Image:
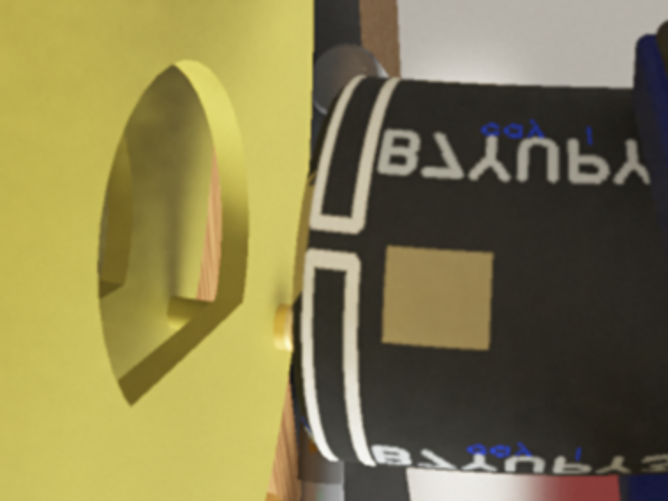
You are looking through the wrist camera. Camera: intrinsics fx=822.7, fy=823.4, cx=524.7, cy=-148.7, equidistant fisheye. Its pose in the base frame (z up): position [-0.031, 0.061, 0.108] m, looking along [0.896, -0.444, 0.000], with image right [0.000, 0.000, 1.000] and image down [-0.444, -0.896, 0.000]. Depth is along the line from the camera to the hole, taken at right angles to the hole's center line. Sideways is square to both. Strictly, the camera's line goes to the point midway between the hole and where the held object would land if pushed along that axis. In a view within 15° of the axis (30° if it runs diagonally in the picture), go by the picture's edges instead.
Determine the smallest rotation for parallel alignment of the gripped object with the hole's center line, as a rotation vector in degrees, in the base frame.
[-2, 1, 0]
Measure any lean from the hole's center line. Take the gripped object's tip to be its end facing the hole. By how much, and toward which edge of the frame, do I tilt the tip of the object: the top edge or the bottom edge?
2° toward the bottom edge
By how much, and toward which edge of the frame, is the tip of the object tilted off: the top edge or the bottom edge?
2° toward the top edge
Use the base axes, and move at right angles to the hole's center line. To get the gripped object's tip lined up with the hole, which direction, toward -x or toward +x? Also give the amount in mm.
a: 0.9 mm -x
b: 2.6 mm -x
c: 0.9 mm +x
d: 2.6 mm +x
c
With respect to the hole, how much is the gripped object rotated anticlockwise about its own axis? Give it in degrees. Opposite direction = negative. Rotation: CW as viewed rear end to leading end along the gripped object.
26
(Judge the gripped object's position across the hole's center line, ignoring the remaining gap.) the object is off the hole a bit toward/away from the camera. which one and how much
toward, 1.1 mm
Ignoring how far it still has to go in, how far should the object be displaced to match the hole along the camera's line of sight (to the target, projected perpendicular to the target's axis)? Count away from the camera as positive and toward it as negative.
+1.1 mm
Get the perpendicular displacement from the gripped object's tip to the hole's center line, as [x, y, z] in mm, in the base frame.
[0.9, -0.7, 0.0]
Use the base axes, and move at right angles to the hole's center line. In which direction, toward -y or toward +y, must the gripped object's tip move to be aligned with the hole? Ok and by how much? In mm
-y, 0.7 mm
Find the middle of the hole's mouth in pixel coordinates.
(188, 248)
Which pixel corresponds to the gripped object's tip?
(340, 266)
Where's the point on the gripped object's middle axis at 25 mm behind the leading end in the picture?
(598, 281)
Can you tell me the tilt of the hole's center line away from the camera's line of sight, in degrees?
68 degrees
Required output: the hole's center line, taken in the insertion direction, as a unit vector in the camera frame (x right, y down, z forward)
[-1.00, 0.00, 0.00]
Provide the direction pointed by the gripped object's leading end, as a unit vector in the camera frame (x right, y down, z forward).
[-1.00, -0.04, 0.01]
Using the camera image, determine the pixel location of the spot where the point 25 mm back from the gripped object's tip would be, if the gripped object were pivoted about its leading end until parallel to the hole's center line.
(598, 272)
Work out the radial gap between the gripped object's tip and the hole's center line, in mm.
1.2 mm
